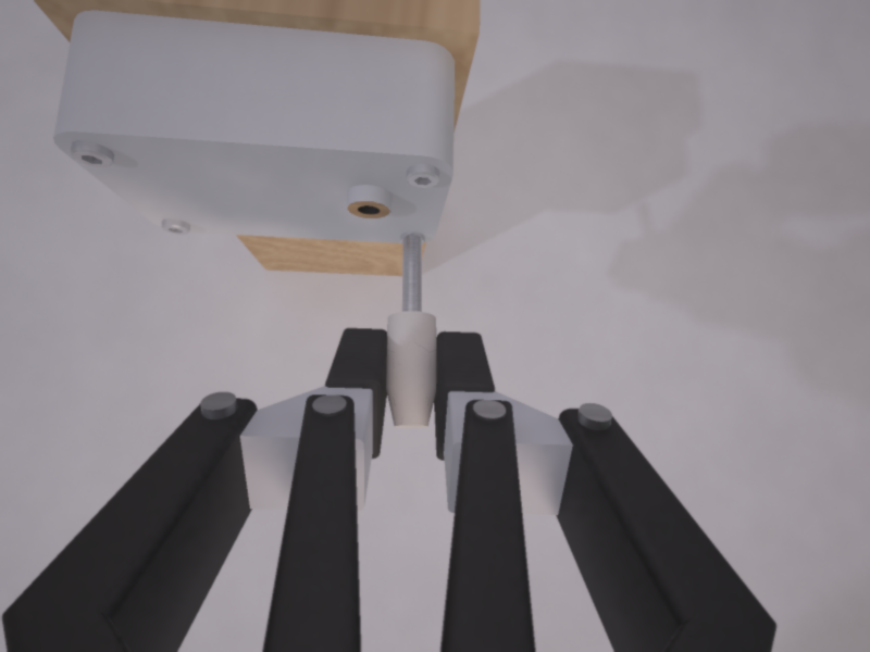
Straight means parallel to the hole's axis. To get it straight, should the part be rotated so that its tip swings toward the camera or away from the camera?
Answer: Toward the camera
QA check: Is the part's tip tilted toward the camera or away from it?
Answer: The tip is tilted 7° away from the camera.
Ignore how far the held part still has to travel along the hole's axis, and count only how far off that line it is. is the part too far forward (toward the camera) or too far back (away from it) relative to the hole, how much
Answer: too far back, 6 mm
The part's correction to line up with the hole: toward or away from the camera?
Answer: Toward
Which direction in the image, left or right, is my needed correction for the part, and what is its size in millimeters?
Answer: Left, 9 mm
